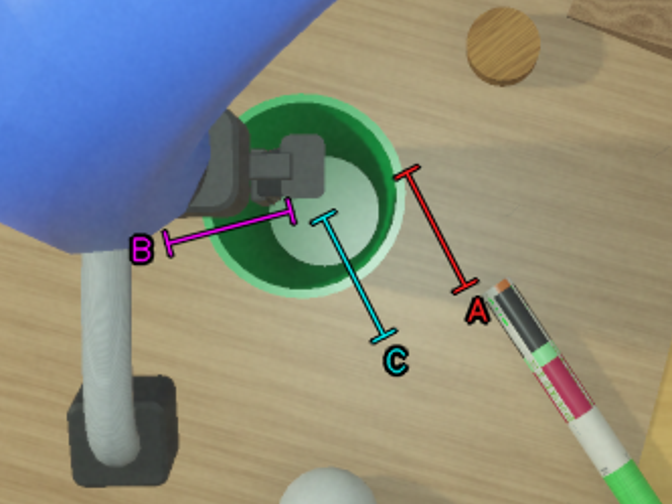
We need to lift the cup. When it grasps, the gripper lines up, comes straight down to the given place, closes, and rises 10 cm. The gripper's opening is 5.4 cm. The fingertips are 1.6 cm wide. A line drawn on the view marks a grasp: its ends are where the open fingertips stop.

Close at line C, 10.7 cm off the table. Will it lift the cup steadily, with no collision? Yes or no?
Yes
